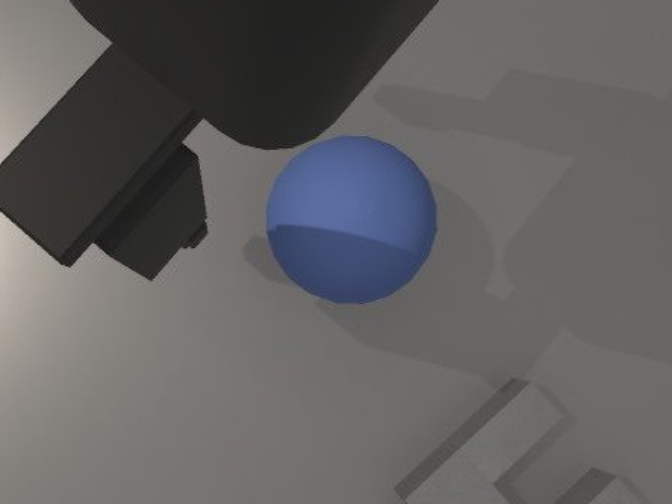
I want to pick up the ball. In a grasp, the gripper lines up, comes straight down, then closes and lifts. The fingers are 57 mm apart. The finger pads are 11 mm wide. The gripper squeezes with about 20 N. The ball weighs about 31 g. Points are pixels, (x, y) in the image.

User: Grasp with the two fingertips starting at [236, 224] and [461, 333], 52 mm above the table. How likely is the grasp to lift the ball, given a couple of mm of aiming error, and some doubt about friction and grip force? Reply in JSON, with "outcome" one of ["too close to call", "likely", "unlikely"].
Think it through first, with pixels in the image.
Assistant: Way in: clear.
Between the pads: nothing. They close 10 mm short of it.
Answer: {"outcome": "unlikely"}
